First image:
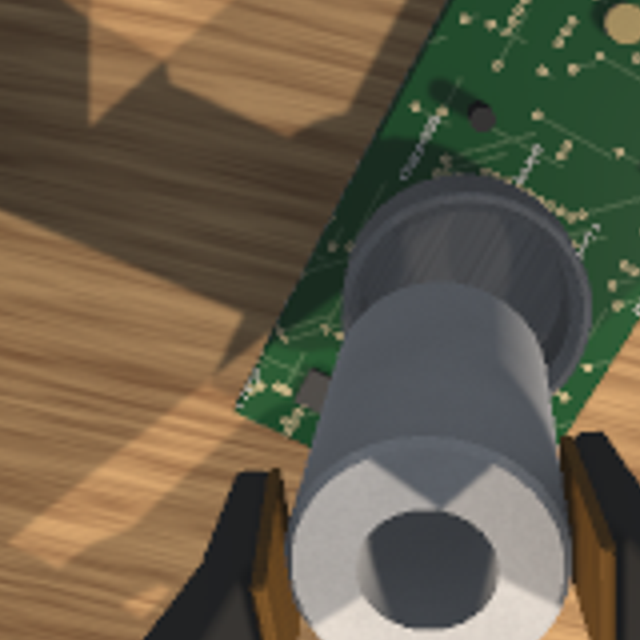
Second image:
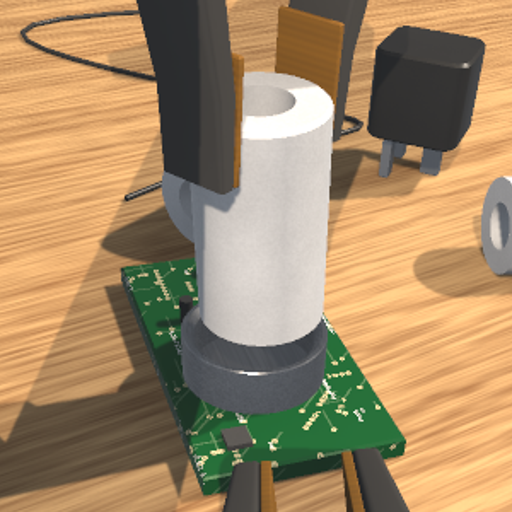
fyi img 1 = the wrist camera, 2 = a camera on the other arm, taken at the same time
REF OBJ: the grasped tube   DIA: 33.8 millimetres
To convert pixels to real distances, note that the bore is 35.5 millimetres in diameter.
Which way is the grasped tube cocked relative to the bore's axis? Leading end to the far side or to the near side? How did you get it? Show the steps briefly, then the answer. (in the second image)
If it were straight, the grasped tube would be seen about 57° from end-on
It's seen about 55° from end-on
Its rear end leans 57 - 55 = 2° to the near side, so its leading end points to the far side
=> far side
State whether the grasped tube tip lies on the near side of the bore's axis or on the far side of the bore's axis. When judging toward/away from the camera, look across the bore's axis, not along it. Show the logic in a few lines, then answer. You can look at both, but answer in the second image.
The second image: leading end at x=261, y=307, bore at x=254, y=328
The first image: leading end at x=440, y=382, bore at x=467, y=316
Let g be the gap along the axis, d the offset away from the second image's camera, and s the offset to the right in the second image
s ≈ 1.7 mm
In the second image it looks 5.7 mm out along the axis: 0.83 g + 0.57 d = 5.7
In the first image it looks -5.9 mm across the axis (right is positive): 0.83 d + 0.56 s = -5.9
Solving: g = 12.5 mm, d = -8.3 mm
=> near side
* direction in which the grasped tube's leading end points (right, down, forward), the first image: [0.06, -0.46, 0.88]
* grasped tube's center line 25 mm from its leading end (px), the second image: x=260, y=225
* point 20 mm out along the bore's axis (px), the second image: x=256, y=267
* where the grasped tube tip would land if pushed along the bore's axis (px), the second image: x=260, y=345
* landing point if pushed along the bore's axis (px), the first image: x=438, y=354
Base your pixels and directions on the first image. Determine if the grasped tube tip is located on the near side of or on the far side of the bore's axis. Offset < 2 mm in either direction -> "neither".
far side
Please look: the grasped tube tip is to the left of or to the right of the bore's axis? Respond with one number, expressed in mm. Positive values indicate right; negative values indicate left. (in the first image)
-5.6
